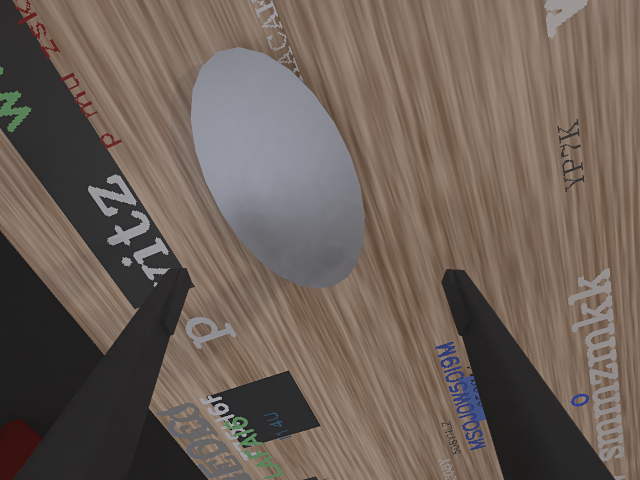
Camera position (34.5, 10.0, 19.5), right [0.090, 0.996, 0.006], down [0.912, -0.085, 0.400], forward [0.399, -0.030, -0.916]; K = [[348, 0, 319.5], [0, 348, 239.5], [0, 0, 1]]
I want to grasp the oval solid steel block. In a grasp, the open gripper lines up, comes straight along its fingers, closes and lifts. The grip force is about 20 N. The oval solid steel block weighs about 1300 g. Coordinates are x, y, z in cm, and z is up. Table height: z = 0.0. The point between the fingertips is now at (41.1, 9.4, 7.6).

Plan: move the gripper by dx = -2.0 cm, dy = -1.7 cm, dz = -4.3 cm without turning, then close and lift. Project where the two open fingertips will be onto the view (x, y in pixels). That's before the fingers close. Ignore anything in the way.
(175, 196) and (380, 197)

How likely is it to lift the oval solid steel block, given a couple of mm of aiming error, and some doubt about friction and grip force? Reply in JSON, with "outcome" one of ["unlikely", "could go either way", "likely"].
{"outcome": "unlikely"}

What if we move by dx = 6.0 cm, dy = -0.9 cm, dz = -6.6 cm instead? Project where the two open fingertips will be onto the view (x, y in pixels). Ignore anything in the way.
(234, 307) and (390, 308)

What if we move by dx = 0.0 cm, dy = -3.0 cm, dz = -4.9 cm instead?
(164, 232) and (354, 233)

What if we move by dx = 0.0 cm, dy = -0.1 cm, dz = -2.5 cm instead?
(205, 247) and (423, 248)

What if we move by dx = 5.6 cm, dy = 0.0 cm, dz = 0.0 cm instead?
(219, 381) and (437, 381)

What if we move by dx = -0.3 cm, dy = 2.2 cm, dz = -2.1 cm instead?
(252, 241) and (477, 242)

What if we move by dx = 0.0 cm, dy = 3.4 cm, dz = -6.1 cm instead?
(288, 214) and (469, 215)

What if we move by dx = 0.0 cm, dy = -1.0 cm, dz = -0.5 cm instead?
(168, 270) and (414, 271)
